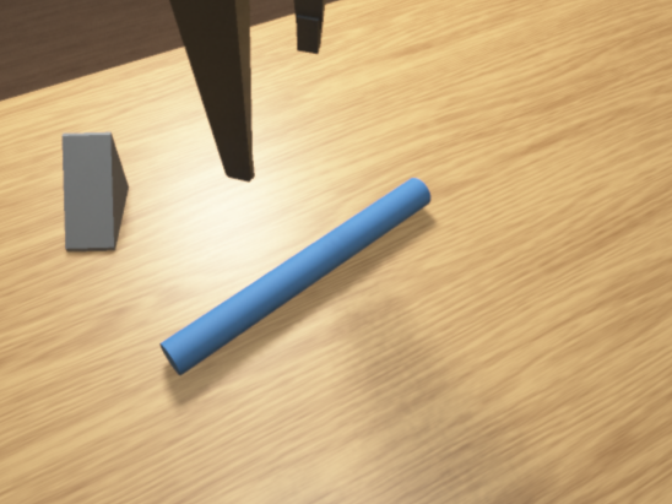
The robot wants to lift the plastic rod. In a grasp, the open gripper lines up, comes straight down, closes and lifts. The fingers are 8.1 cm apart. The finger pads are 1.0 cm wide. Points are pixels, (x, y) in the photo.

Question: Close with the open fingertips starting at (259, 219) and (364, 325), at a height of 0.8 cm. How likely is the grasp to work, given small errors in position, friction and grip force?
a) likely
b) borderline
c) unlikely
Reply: a
